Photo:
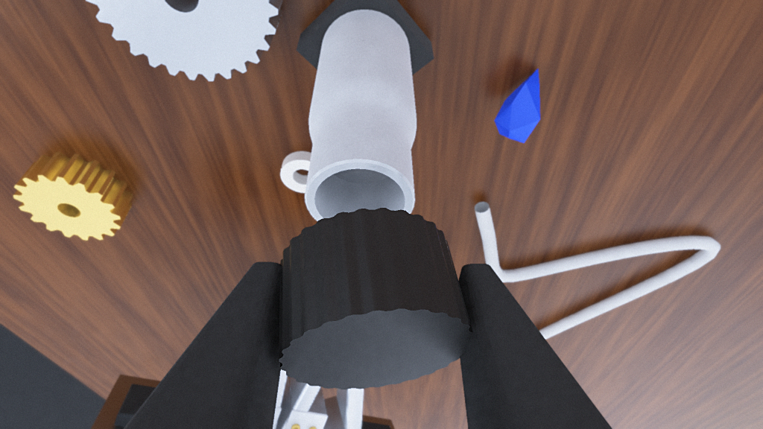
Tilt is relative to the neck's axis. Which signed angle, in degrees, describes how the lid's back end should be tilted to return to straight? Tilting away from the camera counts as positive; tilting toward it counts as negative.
-3°
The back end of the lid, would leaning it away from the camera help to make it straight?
No
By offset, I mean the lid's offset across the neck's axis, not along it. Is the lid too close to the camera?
Yes.
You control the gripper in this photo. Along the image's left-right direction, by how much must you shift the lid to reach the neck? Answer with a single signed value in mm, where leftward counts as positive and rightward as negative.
+2 mm
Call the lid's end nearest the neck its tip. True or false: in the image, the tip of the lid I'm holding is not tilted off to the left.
False
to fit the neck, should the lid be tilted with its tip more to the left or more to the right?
right
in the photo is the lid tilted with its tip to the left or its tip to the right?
left
